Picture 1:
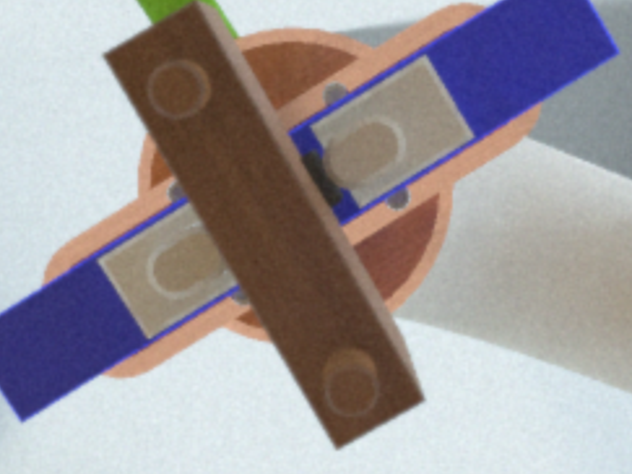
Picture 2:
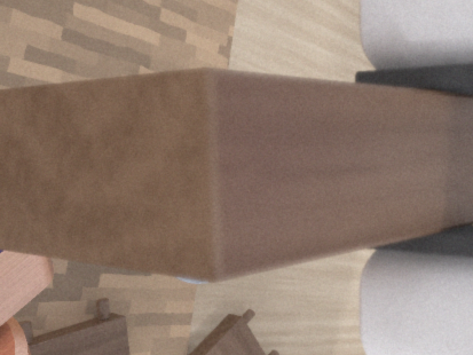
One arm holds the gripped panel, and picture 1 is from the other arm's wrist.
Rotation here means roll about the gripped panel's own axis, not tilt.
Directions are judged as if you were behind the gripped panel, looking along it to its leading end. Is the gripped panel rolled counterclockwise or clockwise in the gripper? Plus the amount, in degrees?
Counterclockwise, 2°
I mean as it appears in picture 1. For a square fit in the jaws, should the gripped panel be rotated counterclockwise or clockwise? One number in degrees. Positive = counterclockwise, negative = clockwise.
2
